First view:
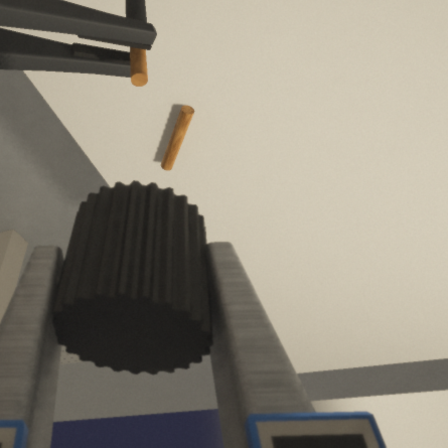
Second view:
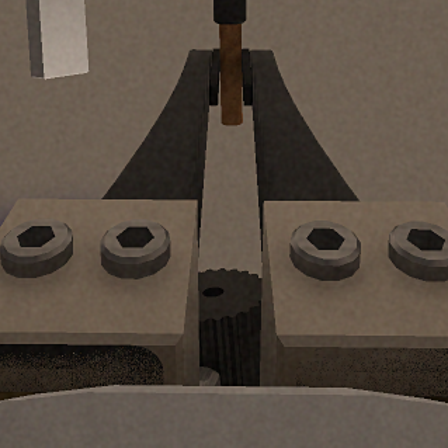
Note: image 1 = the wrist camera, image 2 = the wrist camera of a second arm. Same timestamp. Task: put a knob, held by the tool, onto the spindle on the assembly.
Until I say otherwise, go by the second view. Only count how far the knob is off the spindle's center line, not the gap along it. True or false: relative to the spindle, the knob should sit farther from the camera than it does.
False

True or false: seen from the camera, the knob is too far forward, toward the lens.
False

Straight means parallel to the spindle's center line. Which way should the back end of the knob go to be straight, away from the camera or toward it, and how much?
Away from the camera, 8 degrees.

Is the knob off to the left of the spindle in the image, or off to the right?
It's off to the left.

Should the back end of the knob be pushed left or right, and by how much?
Left, 4°

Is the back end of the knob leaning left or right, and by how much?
Right, 4°
